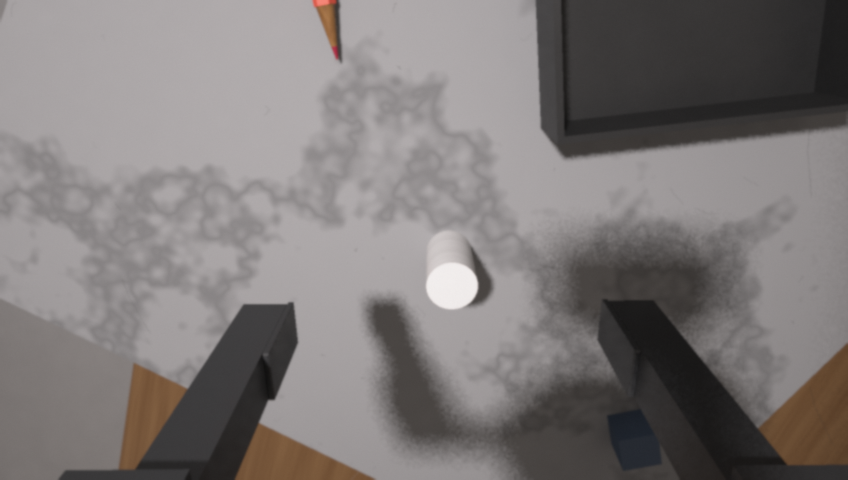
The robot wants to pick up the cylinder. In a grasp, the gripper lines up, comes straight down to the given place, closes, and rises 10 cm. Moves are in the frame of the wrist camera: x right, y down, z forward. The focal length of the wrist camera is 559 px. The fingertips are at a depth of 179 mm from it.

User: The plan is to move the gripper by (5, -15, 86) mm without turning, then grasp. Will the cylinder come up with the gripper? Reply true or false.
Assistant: true

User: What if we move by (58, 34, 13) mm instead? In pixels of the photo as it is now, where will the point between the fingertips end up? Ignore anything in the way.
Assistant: (614, 415)

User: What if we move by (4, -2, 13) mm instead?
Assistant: (456, 308)
